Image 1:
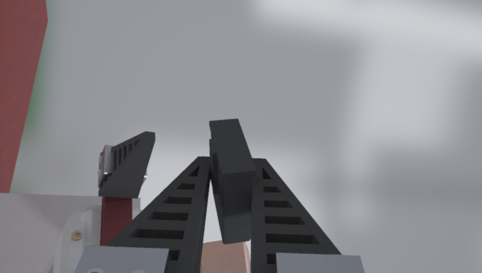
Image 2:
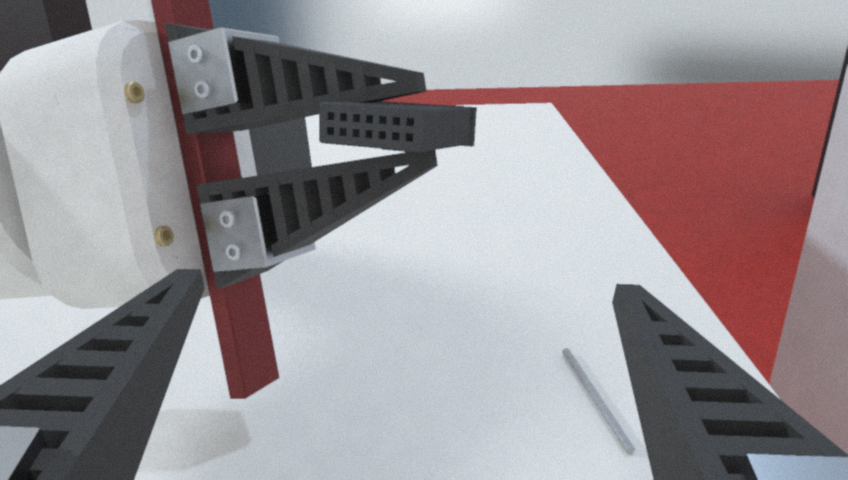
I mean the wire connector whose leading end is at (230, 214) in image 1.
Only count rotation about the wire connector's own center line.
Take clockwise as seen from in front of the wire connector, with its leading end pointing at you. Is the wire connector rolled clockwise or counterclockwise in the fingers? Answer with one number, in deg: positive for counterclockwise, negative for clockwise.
-13
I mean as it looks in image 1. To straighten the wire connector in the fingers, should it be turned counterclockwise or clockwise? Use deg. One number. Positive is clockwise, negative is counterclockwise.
13
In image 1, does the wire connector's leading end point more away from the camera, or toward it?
away
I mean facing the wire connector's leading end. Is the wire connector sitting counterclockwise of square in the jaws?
no
